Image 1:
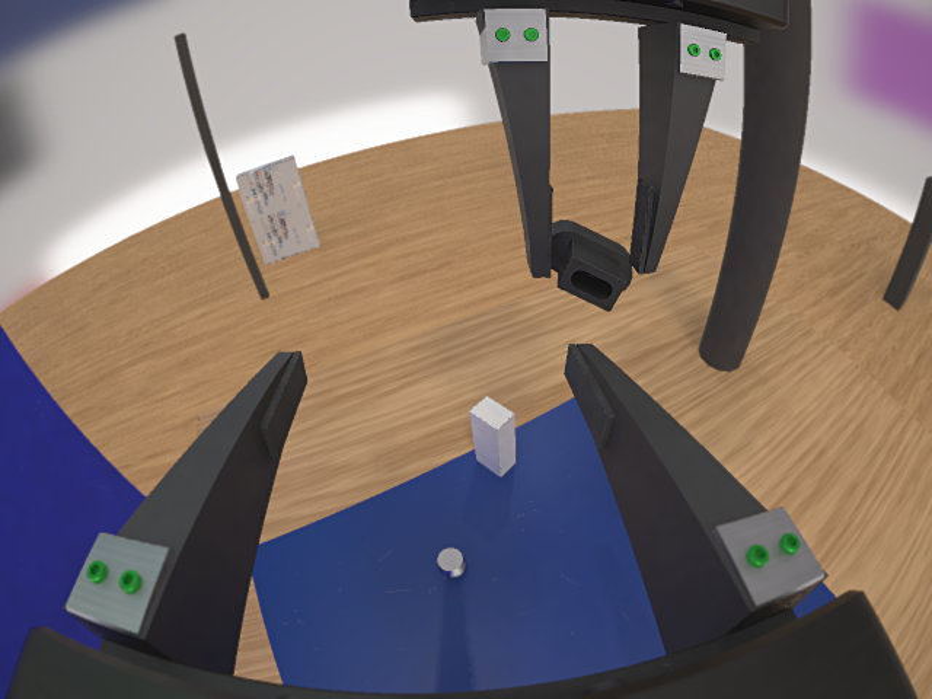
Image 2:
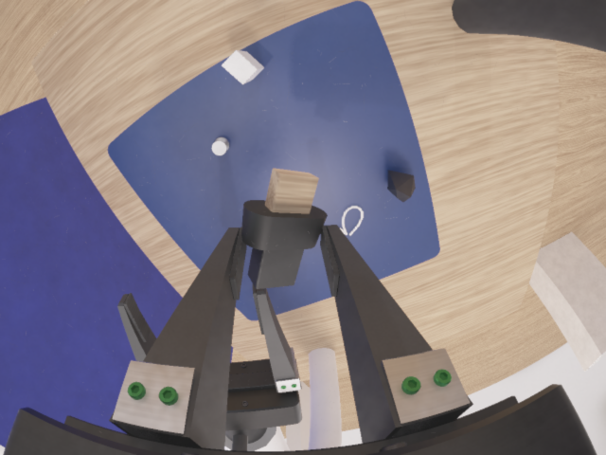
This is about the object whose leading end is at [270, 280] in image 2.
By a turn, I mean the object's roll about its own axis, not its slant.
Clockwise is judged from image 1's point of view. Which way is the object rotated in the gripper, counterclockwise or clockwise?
Clockwise
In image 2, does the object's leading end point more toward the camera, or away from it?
Away
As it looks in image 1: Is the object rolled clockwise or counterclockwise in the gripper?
Clockwise
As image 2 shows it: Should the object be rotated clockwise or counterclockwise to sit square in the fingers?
Clockwise
